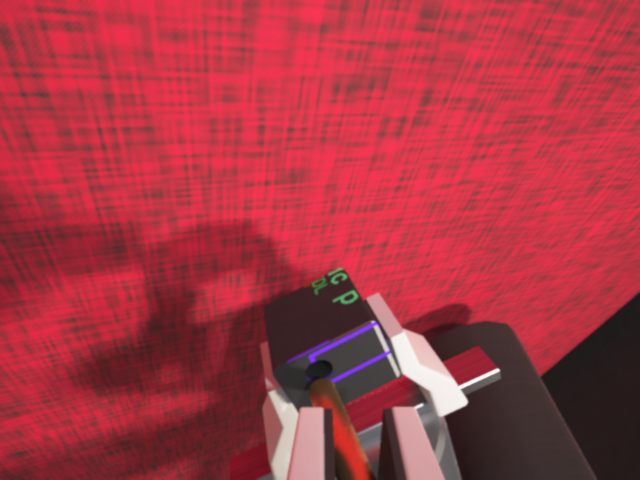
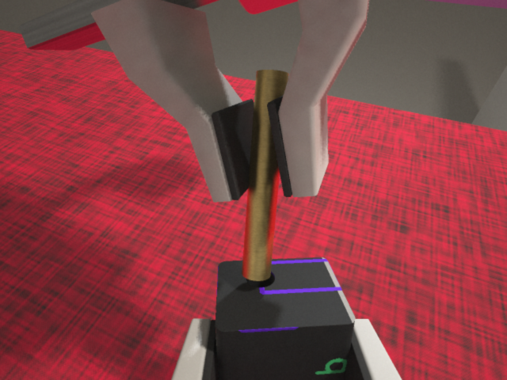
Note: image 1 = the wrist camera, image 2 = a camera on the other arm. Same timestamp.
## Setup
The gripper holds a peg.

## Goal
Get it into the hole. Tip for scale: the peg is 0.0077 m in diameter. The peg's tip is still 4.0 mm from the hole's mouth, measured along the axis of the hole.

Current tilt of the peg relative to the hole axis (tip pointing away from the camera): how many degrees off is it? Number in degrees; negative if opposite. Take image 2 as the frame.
-12.5
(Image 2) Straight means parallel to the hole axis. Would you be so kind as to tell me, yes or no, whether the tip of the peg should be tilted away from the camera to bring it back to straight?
Yes
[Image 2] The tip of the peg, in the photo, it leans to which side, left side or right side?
left
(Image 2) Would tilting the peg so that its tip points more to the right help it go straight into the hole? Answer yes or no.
yes
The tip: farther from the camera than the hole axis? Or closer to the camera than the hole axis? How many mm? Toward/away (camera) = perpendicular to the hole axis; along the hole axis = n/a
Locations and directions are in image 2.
Closer, 3.4 mm
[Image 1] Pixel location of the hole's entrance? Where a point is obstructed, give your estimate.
x=319, y=371
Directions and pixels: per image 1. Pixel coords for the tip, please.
x=322, y=390
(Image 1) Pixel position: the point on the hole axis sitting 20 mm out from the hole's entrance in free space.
x=337, y=428
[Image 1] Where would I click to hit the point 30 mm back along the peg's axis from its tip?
x=352, y=470
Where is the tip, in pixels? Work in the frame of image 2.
x=256, y=273
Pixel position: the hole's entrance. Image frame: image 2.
x=260, y=277
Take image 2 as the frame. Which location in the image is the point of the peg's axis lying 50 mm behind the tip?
x=272, y=78
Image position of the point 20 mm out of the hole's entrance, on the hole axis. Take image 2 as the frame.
x=261, y=214
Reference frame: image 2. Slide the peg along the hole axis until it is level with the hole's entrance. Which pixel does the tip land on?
x=256, y=285
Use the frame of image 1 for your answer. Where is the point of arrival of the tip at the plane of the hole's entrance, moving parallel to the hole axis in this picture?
x=319, y=380
